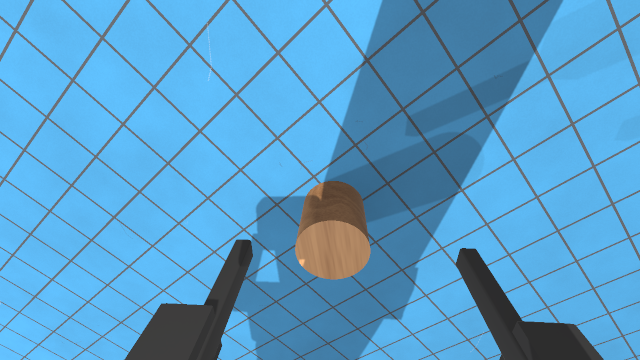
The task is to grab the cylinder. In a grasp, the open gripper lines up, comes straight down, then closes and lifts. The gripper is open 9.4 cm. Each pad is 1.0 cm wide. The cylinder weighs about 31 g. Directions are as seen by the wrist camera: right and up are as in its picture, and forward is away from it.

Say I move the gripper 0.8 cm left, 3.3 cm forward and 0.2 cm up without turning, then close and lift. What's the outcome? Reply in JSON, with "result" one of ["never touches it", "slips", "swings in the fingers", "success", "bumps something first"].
{"result": "success"}
